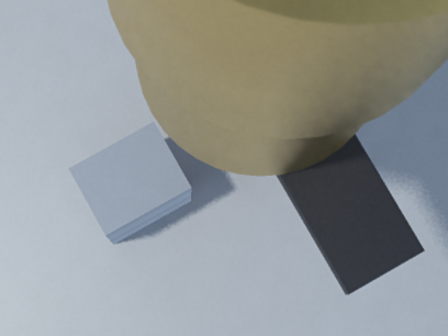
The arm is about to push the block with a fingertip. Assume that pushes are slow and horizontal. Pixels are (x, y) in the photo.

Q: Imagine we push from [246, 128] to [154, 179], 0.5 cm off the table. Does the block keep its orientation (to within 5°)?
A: Yes

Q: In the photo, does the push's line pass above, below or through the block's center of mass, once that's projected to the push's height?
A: Through it

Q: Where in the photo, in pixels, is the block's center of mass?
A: [132, 185]

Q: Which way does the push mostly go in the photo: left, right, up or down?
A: left
